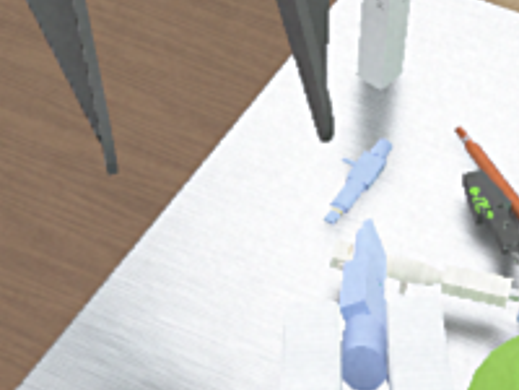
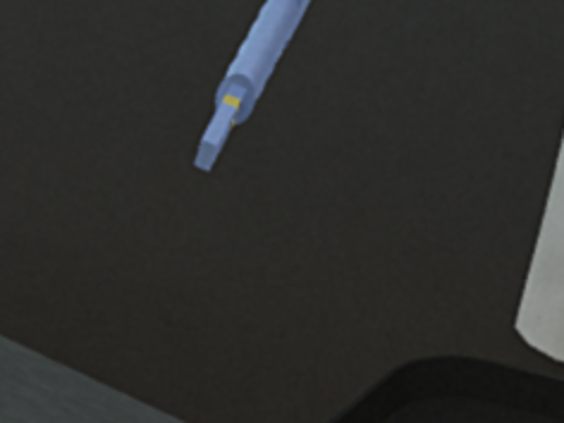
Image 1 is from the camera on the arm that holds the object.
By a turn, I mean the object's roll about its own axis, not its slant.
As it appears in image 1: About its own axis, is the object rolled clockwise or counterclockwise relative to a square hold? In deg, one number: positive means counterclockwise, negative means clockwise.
18
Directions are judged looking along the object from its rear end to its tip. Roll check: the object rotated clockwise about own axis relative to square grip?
No
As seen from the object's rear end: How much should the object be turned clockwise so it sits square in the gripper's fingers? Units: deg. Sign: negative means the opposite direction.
18
